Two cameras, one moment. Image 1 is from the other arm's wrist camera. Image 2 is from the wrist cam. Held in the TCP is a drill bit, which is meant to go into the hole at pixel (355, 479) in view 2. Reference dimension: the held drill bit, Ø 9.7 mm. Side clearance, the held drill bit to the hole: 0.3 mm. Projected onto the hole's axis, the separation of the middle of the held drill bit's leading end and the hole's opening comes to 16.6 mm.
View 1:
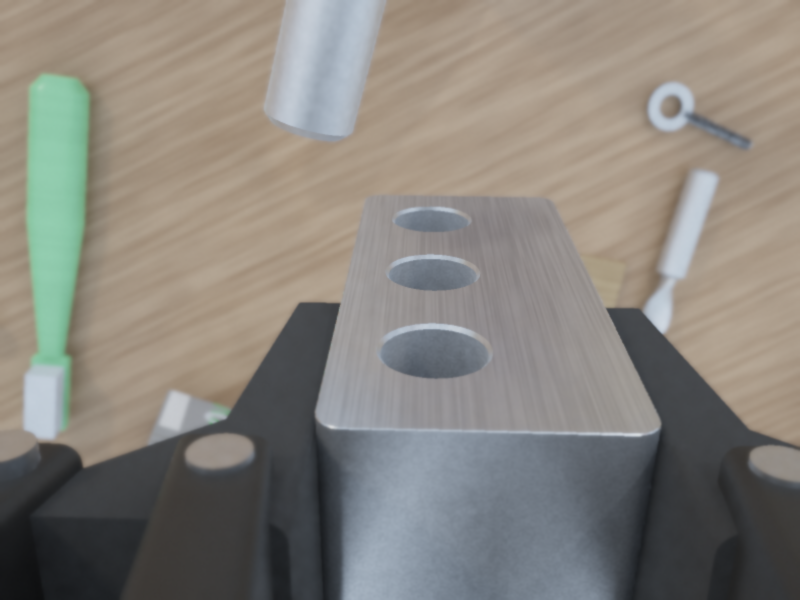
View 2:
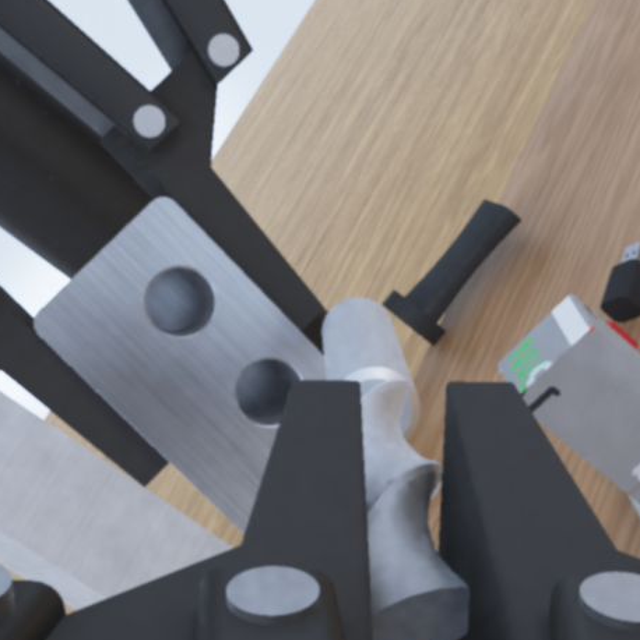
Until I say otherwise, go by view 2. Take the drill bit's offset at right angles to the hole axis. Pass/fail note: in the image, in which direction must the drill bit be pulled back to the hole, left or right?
Right

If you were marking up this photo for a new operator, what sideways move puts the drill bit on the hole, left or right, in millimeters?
Right, 4 mm
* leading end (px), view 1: [306, 128]
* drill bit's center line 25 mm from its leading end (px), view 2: [368, 381]

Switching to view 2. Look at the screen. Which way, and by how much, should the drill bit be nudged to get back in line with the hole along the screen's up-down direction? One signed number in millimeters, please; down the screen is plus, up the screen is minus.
+24 mm

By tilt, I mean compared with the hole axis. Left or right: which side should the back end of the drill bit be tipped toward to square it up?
Right
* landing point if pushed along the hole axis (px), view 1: [312, 271]

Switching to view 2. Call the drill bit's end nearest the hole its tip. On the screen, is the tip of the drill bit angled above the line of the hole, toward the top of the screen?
Yes
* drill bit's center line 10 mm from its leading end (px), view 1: [328, 34]
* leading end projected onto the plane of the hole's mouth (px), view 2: [331, 325]
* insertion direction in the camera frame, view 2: [-0.19, -0.07, 0.98]
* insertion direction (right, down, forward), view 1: [-0.01, 0.91, 0.41]
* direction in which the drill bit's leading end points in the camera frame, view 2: [-0.01, -0.27, 0.96]
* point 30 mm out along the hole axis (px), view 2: [409, 519]
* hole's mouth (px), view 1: [431, 218]
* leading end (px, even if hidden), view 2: [357, 330]
